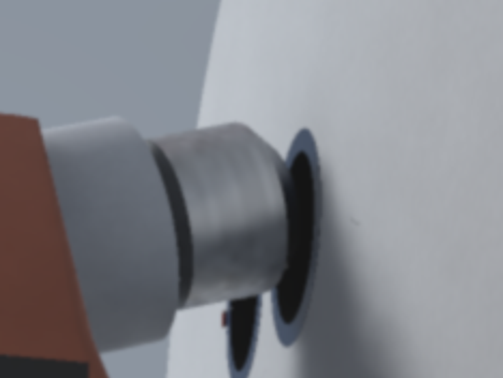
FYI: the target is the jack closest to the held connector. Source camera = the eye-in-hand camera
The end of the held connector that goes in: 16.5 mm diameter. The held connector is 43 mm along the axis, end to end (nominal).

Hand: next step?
Tilt the held connector's back end 14 deg up in the image and 14 deg away from the camera, pivoting on its leading end. Shift the held connector 3.2 mm down in the image and 2.5 mm away from the camera. Then guide it straight in.
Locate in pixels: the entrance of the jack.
(294, 238)
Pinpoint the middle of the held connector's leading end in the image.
(271, 203)
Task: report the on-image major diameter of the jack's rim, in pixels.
174 px
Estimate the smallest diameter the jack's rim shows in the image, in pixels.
37 px
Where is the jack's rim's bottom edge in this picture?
(286, 324)
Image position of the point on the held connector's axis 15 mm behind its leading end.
(123, 232)
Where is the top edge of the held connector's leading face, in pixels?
(262, 143)
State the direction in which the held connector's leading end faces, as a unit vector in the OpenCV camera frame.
[0.96, -0.20, 0.18]
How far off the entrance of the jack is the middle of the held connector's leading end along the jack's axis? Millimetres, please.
3.0 mm
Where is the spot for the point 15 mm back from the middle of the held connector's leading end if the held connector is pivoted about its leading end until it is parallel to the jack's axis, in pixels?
(113, 192)
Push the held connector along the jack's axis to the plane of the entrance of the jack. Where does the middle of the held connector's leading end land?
(302, 205)
